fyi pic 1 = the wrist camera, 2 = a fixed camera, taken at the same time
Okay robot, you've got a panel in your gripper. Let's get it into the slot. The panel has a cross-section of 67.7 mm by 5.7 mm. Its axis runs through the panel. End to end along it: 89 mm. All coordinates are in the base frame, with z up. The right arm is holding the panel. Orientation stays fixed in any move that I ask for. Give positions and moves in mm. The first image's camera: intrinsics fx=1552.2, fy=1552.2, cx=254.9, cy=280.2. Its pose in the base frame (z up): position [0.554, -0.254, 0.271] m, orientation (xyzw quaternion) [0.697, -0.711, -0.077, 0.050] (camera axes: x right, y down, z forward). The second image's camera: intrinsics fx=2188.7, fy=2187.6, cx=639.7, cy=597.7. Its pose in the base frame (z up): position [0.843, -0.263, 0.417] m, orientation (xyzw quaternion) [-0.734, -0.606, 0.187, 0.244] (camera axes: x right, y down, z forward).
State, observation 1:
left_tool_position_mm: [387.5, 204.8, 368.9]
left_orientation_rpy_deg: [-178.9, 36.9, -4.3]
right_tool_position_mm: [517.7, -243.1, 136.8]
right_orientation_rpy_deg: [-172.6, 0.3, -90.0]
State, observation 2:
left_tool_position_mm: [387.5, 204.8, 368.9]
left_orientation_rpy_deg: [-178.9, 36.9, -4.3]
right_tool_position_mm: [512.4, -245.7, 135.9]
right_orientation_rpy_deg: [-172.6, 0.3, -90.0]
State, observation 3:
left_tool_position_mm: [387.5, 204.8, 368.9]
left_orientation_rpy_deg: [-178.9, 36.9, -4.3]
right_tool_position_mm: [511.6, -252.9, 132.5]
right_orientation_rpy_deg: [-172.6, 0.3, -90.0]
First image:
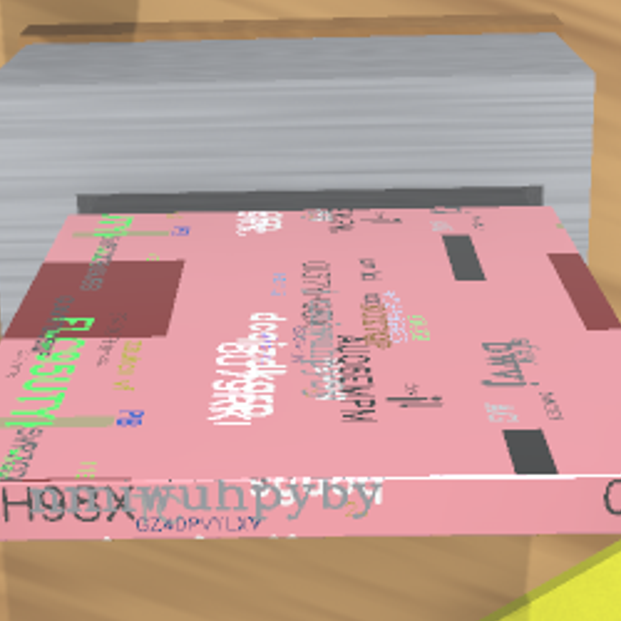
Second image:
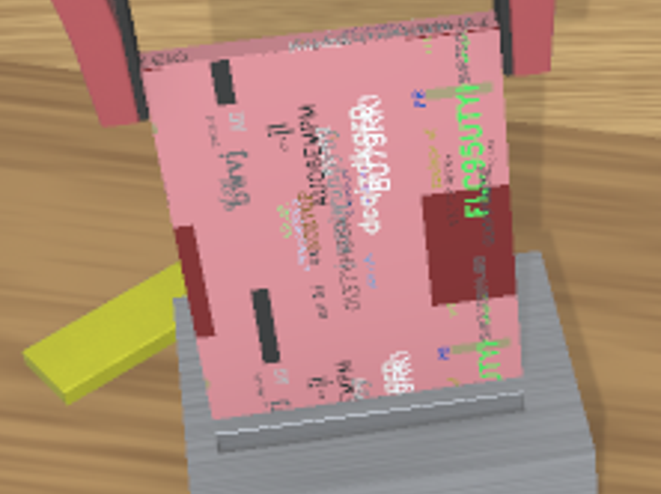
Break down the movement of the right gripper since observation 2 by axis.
[-0.8, -7.2, -3.4]
